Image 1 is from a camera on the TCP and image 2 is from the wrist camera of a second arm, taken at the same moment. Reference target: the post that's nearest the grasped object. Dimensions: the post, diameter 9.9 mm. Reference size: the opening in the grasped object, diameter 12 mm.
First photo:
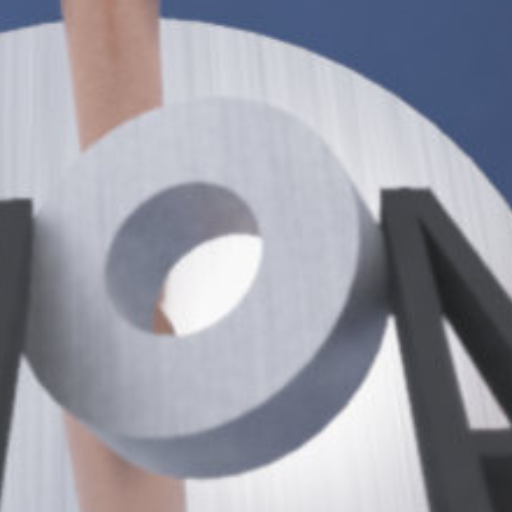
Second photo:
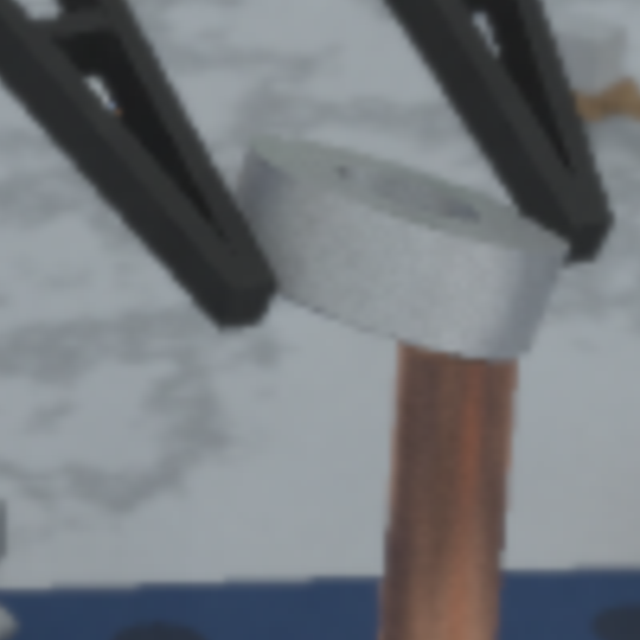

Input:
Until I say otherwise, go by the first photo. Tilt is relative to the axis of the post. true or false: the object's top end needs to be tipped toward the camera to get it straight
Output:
false
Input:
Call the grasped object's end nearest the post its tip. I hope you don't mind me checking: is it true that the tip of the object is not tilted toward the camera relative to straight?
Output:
Yes
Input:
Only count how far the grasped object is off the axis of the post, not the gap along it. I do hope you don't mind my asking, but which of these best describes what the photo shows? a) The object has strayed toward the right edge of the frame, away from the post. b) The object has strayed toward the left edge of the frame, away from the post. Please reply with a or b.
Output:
a
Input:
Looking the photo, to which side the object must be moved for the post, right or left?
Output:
Left
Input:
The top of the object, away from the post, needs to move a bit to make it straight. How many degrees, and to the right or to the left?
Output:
20.5° to the right
